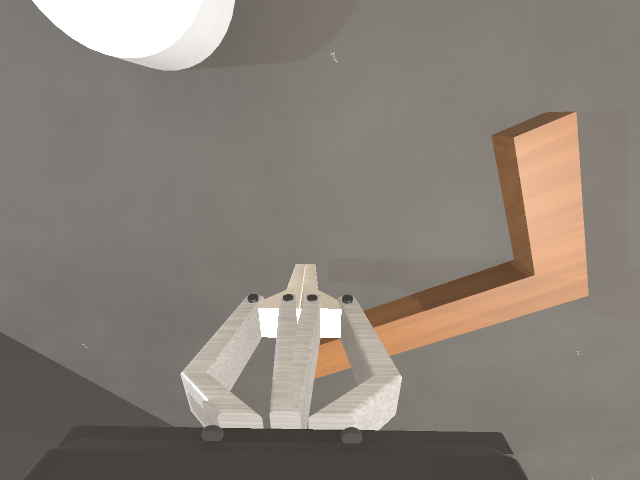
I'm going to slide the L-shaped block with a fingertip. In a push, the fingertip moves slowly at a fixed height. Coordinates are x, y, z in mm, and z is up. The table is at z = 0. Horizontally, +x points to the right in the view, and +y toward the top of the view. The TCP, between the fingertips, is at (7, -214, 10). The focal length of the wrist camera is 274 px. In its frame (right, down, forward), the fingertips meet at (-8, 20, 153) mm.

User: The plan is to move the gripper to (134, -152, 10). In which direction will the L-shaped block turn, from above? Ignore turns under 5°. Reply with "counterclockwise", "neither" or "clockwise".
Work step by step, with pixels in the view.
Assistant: The push goes from (305, 276) to (576, 163).
In the view, it goes mostly right.
The center of mass is at (454, 286).
The push's line passes above the center of mass.
Pushing right, above the center of mass, turns it clockwise.
Answer: clockwise

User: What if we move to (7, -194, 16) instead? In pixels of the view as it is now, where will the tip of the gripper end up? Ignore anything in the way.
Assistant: (304, 249)

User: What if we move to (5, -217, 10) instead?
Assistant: (301, 281)

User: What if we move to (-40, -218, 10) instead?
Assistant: (223, 281)
